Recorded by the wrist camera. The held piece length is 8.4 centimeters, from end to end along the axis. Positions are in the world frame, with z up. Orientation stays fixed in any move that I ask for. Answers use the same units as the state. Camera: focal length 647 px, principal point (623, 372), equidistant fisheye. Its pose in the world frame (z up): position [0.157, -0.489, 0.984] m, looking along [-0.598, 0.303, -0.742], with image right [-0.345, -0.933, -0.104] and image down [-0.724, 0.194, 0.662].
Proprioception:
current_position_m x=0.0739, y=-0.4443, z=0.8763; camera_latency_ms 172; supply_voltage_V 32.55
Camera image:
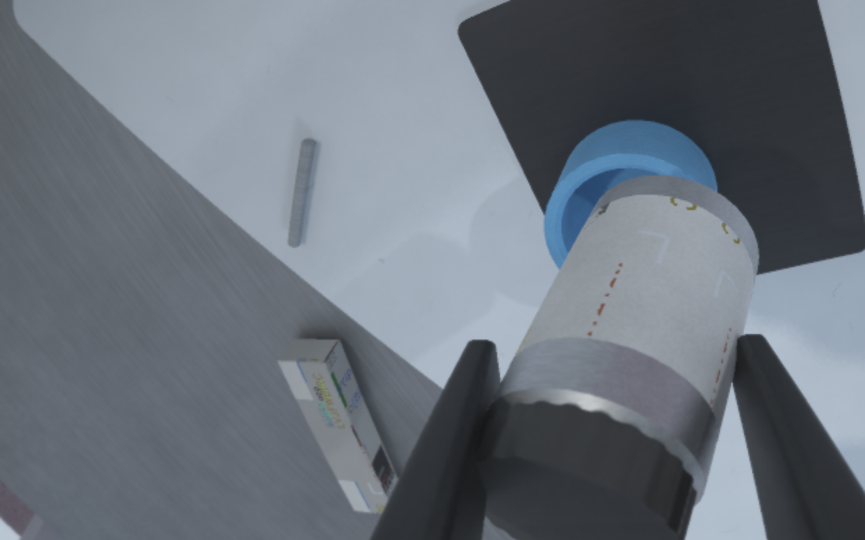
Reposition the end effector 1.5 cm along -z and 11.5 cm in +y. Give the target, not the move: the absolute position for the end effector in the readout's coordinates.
x=0.0739, y=-0.3293, z=0.8613

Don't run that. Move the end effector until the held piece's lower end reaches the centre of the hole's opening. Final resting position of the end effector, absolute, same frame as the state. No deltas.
x=0.0569, y=-0.4212, z=0.8307
